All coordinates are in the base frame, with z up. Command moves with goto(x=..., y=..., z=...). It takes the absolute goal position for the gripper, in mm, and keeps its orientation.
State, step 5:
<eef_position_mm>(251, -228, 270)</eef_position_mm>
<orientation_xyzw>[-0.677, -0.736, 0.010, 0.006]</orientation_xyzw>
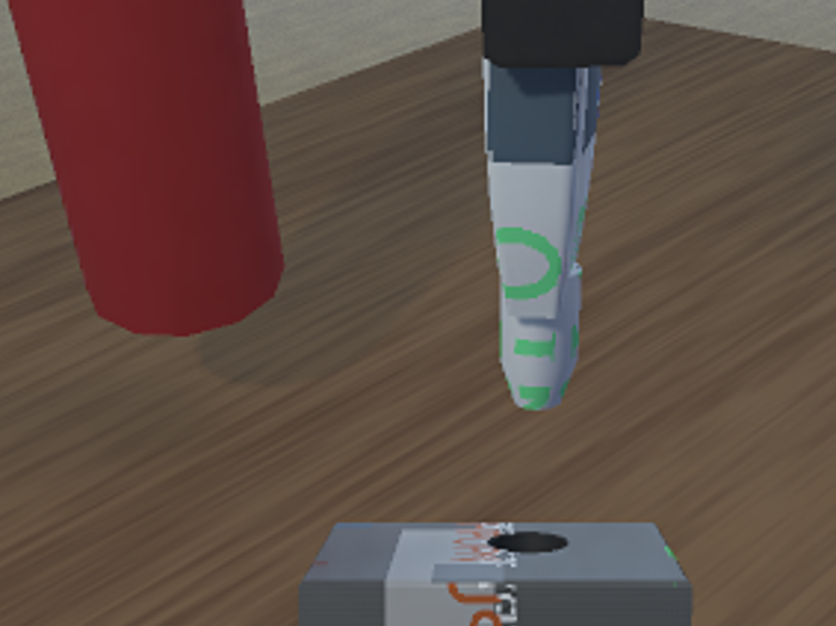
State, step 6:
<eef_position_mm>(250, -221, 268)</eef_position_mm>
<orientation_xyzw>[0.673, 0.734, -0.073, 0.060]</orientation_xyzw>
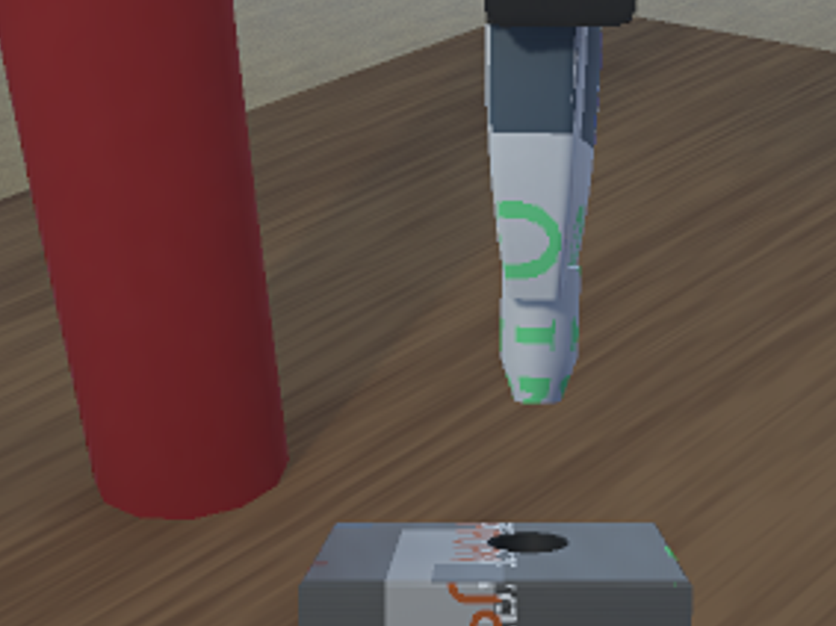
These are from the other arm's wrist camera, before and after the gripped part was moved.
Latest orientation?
[0.673, 0.734, -0.073, 0.060]
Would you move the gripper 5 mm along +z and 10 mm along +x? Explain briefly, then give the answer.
Now at (250, -221, 268)
Move by (10, 0, 5)
x: 250 + 10 = 260
y: -221 + 0 = -221
z: 268 + 5 = 273
Answer: goto(x=260, y=-221, z=273)
